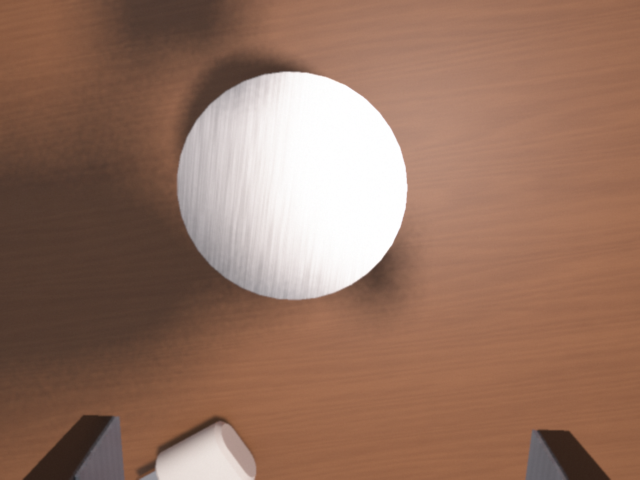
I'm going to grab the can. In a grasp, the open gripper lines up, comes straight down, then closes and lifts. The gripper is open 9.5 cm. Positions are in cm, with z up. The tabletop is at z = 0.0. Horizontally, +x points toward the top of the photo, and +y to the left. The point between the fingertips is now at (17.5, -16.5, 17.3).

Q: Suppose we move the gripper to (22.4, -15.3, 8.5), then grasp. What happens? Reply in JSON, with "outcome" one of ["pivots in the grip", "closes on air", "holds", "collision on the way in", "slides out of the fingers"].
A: {"outcome": "holds"}
